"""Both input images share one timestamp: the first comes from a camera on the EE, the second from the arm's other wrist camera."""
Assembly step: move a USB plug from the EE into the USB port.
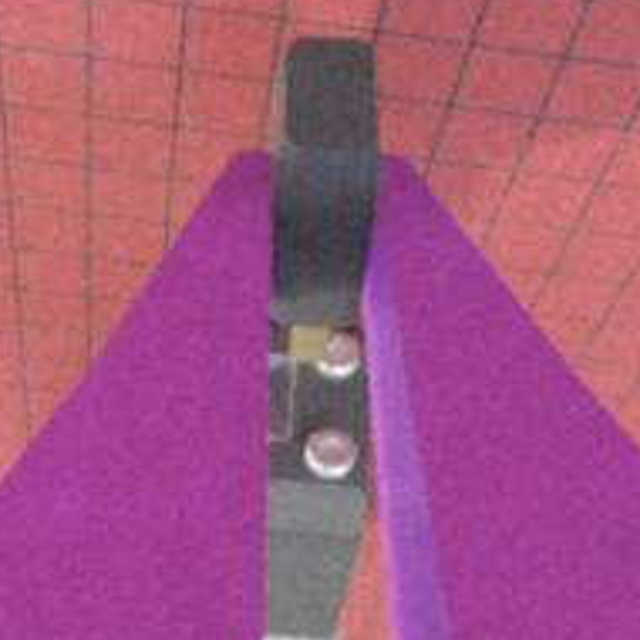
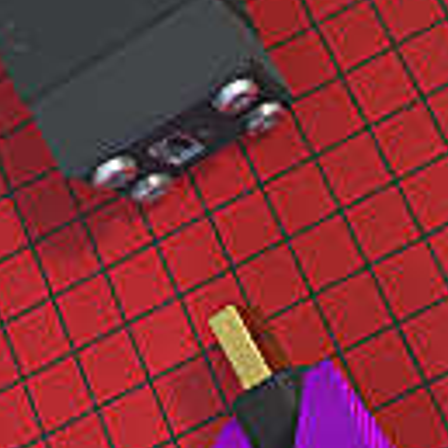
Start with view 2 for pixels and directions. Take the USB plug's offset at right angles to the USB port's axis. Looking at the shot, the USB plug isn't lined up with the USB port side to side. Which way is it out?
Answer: Left

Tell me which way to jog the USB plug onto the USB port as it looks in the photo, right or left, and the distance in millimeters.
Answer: Right, 4.2 millimeters

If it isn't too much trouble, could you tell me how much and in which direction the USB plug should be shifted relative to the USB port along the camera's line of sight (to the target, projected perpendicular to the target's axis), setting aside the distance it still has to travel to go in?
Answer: 3.3 mm away from the camera

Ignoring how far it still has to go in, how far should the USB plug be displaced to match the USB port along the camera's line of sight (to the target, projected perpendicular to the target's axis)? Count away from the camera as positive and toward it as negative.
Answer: +3.3 mm
